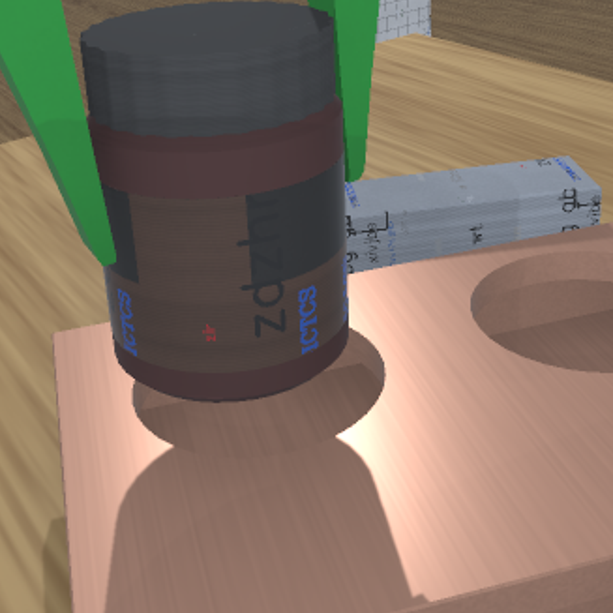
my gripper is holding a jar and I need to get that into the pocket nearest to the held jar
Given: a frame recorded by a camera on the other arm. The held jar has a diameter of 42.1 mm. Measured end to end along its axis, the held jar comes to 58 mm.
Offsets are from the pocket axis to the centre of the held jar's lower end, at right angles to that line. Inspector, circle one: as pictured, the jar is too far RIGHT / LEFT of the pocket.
Left
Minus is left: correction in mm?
4.0 mm
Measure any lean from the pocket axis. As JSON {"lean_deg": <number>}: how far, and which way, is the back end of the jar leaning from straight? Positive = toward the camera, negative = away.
{"lean_deg": -1.8}
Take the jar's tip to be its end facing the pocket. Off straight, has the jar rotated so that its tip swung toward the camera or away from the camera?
Toward the camera
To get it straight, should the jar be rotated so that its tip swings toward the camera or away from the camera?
Away from the camera
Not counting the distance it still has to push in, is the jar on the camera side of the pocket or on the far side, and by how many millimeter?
On the camera side, 12.4 mm.
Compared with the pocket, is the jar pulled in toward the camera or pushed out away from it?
Pulled in
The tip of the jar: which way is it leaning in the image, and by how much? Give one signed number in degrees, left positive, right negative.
2.3°
